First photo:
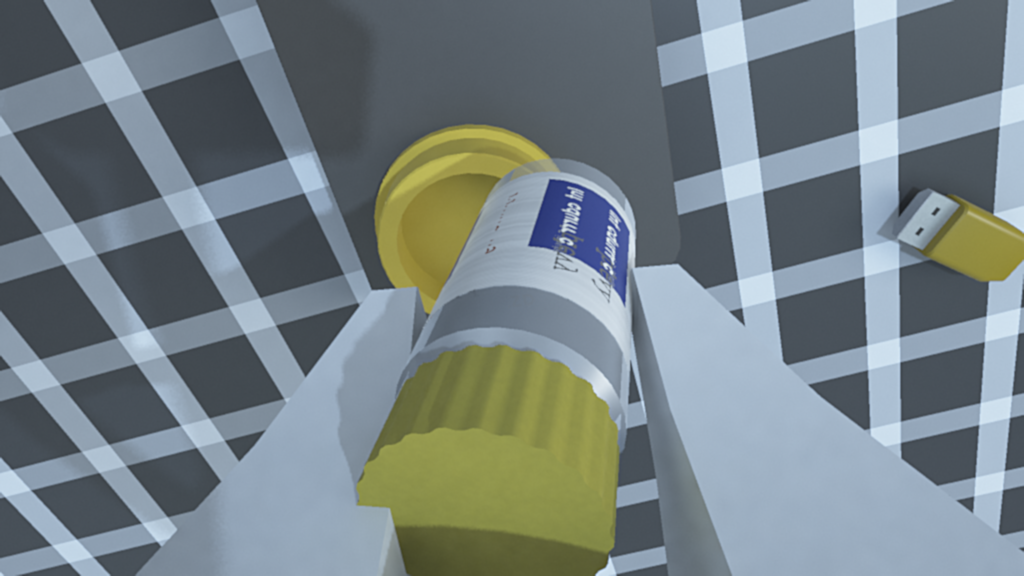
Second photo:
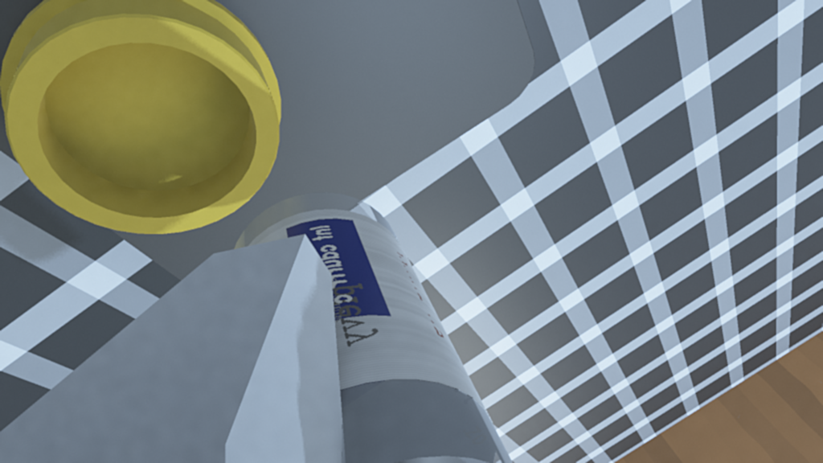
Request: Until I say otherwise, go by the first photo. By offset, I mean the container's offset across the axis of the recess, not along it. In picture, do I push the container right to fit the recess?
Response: No
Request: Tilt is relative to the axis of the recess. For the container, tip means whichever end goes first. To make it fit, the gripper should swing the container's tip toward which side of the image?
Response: Left
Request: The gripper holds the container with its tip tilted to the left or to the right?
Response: The tip is tilted to the right.
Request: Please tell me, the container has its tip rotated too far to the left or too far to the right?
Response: Too far to the right.
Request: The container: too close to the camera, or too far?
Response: Too close
